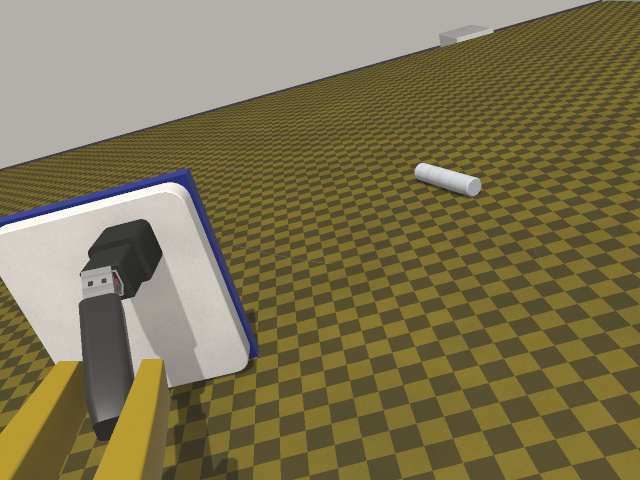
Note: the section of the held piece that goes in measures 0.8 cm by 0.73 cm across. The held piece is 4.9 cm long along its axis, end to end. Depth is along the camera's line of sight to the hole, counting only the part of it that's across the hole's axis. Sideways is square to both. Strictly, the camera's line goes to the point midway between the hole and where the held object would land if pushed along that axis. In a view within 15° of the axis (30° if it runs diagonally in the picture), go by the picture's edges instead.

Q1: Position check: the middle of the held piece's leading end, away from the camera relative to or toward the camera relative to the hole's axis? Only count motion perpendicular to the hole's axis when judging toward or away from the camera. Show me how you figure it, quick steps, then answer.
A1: Leading end at [98, 277], hole at [107, 285]
Gap along the axis ≈ 2.8 mm
Pushed straight in, it lands at [101, 272]
Its miss has a component of 9.2 px toward the camera
Scale that way ≈ 2.83 px/mm
Offset = 9.2 / 2.83 = 3.3 mm
Answer: Toward
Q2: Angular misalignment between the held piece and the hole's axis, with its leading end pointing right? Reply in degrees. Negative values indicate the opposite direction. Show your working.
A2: Leading end at [98, 277]
30 mm back along its center line: [108, 360]
If it were straight, that would be at [55, 341]
The difference has a component of 55.2 px right
At about 4.27 px/mm, that's 55.2 / 4.27 = 12.9 mm
Its rear end leans asin(12.9 / 30) = 25° that way, so its leading end points left
Answer: -25
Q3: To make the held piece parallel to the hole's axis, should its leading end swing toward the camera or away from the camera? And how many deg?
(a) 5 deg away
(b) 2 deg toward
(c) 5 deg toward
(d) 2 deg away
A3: d
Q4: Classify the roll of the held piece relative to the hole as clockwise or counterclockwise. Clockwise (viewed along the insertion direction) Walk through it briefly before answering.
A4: Across its leading end, its midline runs from [83, 280] to [113, 274]
Matched to the hole, that would run from [85, 282] to [111, 271]
So it's rolled about 15° clockwise
Answer: Clockwise
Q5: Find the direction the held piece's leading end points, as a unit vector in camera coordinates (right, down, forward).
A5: [-0.37, -0.65, 0.67]
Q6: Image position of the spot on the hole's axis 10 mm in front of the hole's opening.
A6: [95, 304]
